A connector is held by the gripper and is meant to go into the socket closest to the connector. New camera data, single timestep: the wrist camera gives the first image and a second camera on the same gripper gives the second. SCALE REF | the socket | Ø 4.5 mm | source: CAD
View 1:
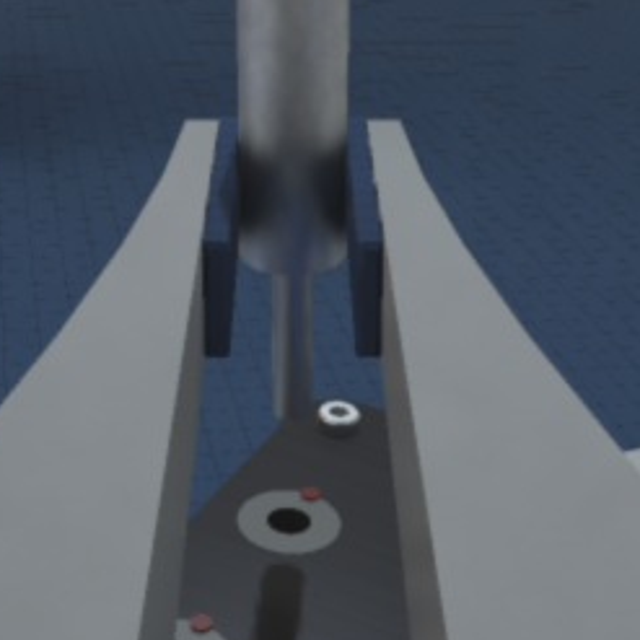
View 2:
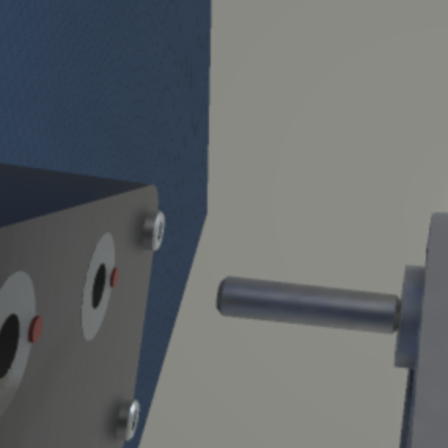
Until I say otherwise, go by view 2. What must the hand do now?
Swing the connector's back end 5° away from the viewer, pivoting on its tip. Shift the connector 1 mm toward the bottom of the picture. Then slide it straight in.
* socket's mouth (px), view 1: [288, 521]
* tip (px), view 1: [292, 415]
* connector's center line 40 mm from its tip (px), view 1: [292, 34]
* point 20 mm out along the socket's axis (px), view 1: [301, 338]
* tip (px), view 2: [219, 295]
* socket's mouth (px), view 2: [98, 286]
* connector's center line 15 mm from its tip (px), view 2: [370, 311]
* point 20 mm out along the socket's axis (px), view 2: [305, 311]
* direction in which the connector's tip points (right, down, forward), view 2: [-0.99, -0.12, -0.07]
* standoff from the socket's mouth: 11 mm
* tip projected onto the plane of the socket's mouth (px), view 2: [100, 280]
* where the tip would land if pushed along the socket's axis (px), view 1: [286, 517]
